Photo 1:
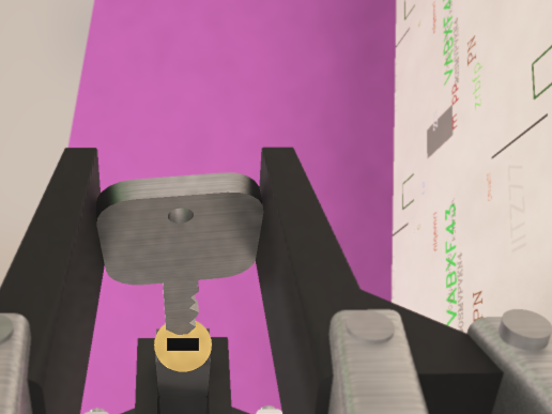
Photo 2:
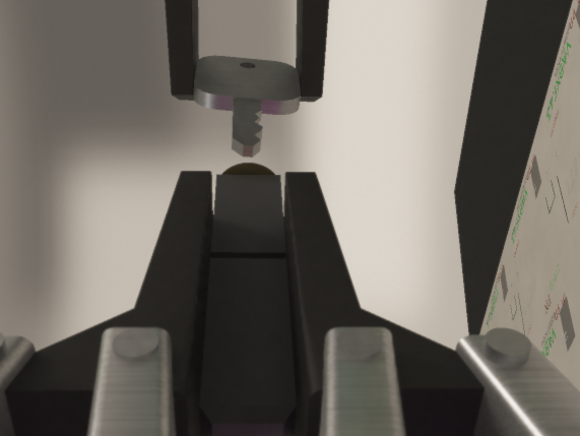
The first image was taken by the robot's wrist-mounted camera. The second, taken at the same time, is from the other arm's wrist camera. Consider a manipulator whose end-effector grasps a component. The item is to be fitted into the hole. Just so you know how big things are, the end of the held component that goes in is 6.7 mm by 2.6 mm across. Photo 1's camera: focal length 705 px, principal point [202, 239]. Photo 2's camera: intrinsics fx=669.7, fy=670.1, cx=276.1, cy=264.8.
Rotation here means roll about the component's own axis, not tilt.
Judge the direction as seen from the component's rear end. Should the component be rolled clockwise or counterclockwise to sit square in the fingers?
Clockwise
